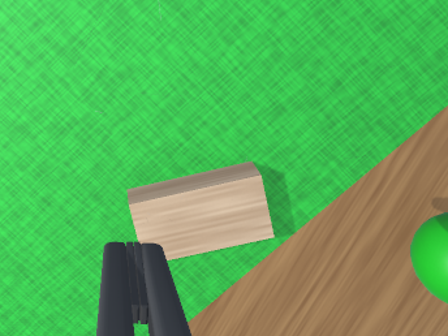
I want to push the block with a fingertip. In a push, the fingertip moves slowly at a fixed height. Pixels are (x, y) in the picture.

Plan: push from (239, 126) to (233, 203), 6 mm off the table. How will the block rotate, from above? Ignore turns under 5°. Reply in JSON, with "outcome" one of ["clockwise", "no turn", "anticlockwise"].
{"outcome": "clockwise"}
